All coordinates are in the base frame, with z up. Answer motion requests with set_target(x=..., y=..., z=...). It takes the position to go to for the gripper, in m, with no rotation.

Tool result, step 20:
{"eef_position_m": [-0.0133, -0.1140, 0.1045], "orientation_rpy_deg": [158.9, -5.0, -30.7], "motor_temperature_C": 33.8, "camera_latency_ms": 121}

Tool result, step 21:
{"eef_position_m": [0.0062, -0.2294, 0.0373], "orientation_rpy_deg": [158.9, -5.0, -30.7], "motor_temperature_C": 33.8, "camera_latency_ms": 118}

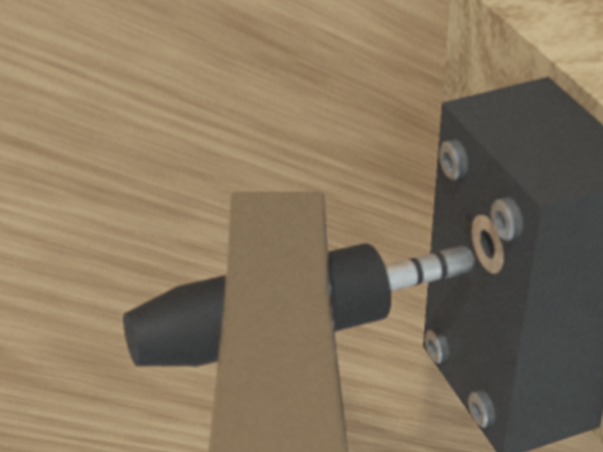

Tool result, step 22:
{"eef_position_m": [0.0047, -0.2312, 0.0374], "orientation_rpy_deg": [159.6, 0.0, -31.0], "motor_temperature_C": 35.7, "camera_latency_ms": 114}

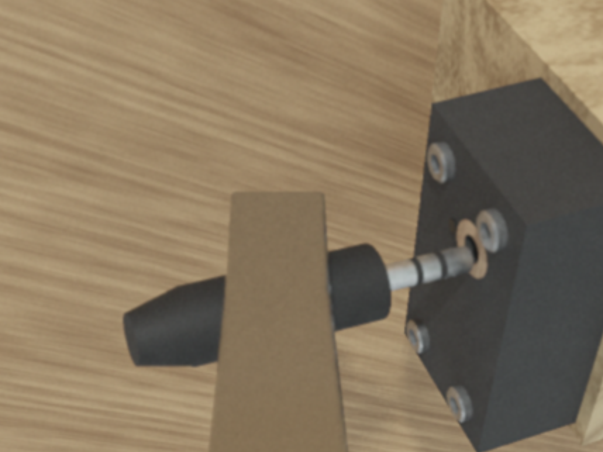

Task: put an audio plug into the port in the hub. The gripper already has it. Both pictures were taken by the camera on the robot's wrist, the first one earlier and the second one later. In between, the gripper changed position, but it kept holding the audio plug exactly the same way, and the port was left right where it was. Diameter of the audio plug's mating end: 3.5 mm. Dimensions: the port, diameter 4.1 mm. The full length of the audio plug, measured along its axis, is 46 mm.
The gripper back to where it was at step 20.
set_target(x=-0.0133, y=-0.1140, z=0.1045)
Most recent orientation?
[159.6, 0.0, -31.0]
